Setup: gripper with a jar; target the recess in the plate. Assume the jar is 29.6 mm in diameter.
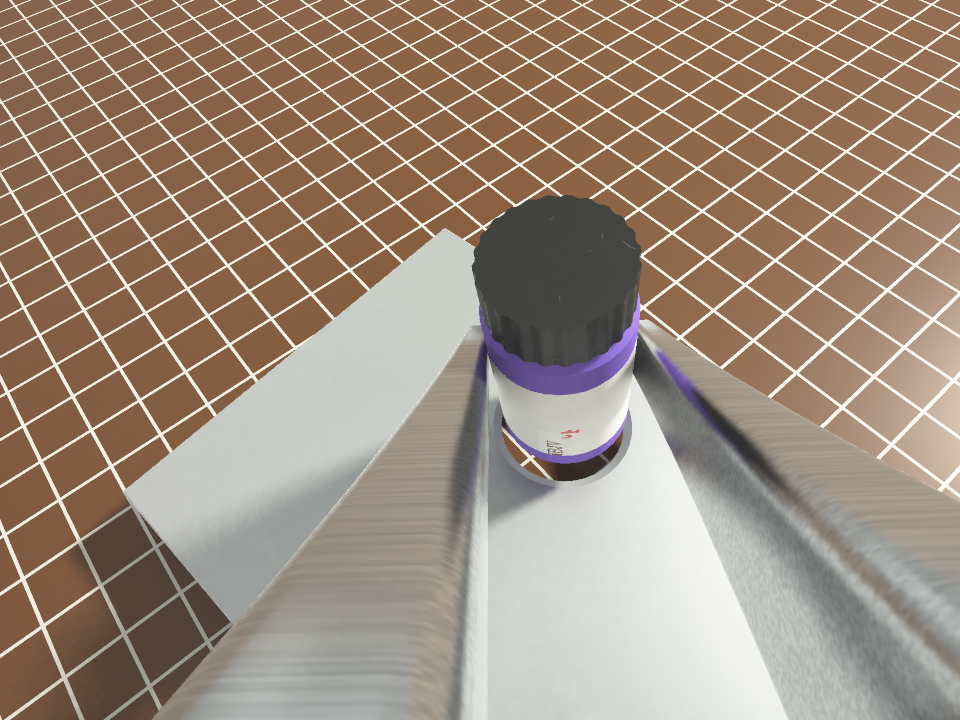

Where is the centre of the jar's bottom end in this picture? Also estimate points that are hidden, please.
(564, 408)

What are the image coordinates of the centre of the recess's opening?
(562, 422)

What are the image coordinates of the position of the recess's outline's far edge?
(567, 371)

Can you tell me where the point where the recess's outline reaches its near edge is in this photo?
(556, 479)

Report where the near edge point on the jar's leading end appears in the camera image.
(560, 458)

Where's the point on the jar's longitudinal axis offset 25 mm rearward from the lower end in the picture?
(561, 357)

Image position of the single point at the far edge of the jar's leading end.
(569, 362)

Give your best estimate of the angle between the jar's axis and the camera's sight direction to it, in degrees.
25.2

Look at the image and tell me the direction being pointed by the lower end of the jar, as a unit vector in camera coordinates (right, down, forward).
[0.13, 0.49, 0.86]

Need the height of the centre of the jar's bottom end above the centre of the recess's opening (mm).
8

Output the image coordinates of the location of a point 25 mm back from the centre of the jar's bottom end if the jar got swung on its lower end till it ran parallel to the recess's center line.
(570, 351)

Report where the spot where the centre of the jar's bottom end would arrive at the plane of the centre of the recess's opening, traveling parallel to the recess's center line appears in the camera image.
(563, 423)

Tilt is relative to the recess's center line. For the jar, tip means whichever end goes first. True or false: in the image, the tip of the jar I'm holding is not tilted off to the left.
True

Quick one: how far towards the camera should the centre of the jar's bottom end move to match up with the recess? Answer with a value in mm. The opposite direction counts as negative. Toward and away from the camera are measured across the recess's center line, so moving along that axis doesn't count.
0

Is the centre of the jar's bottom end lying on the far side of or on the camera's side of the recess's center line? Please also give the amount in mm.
0 mm

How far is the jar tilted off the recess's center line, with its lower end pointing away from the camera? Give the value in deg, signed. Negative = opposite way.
3.8

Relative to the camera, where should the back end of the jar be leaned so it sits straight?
Away from the camera

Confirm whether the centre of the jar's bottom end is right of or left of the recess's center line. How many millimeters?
0 mm
